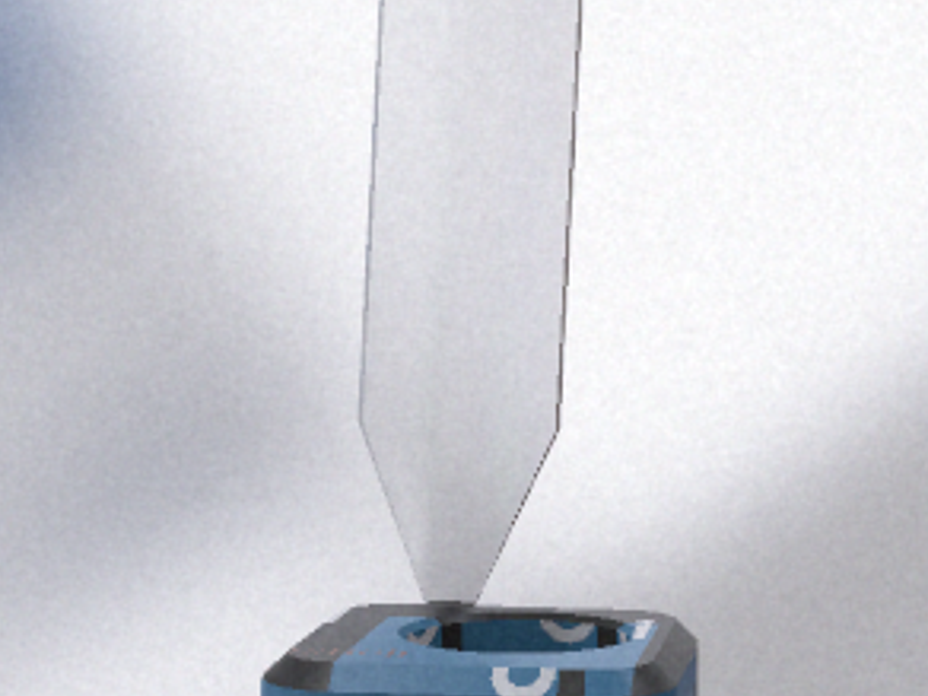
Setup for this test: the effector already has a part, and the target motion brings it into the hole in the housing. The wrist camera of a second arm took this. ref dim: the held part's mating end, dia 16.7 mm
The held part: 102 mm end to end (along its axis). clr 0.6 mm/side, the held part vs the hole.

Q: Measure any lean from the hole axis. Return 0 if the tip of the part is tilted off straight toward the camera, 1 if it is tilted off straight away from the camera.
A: 0

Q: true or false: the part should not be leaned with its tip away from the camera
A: false

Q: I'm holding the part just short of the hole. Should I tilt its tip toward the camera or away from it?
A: Away from the camera.

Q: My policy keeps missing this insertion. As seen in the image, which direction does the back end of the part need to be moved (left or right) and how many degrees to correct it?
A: Left, 2.1 degrees

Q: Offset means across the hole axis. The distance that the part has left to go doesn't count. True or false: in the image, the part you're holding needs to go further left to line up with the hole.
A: False

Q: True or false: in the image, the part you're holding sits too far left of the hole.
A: True

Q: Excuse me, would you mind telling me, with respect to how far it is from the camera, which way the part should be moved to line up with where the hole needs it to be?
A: Nearer the camera

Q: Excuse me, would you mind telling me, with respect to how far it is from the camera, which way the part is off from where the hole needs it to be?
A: Too far from the camera
